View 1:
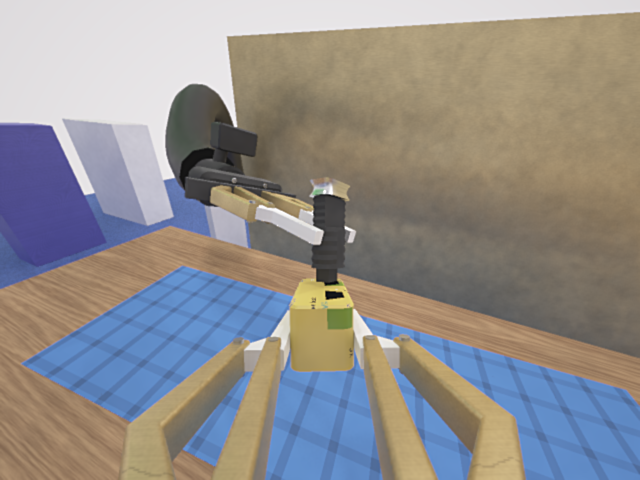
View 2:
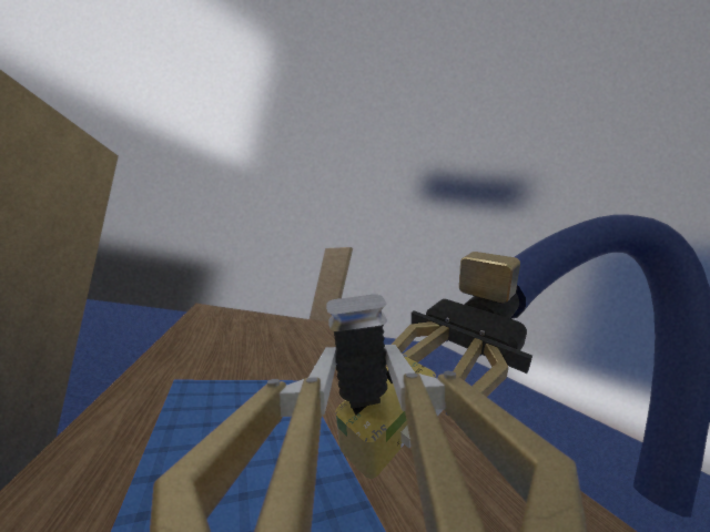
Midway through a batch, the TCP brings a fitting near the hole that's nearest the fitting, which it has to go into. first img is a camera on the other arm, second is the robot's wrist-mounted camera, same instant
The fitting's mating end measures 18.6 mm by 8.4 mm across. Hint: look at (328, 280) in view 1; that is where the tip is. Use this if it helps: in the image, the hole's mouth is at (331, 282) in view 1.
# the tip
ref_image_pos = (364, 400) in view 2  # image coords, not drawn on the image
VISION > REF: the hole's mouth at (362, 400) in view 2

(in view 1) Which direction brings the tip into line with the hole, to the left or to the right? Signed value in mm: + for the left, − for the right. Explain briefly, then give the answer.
Tip at (328, 280), hole at (331, 282)
Gap along the axis ≈ 1.3 mm
Pushed straight in, it lands at (328, 282)
Its miss has a component of 3.3 px to the left
Scale that way ≈ 1.39 px/mm
Offset = 3.3 / 1.39 = 2.4 mm
=> -2.4
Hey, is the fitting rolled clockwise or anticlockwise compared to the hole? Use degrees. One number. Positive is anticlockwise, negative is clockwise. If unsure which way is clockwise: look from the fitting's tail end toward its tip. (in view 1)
-36
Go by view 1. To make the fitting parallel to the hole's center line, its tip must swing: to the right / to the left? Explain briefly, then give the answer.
Tip at (328, 280)
50 mm back along its center line: (330, 210)
If it were straight, that would be at (327, 210)
The difference has a component of 2.6 px to the right
At about 1.42 px/mm, that's 2.6 / 1.42 = 1.8 mm
Its tail end leans asin(1.8 / 50) = 2° that way, so its tip points to the left
=> right
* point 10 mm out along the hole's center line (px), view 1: (331, 268)
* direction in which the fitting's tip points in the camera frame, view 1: [-0.02, 1.00, 0.06]
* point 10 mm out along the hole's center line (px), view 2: (361, 388)
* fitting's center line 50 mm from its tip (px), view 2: (358, 333)
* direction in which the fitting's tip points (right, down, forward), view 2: [0.07, 0.93, 0.35]
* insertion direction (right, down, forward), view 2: [0.04, 0.93, 0.37]
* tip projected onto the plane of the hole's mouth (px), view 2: (364, 402)
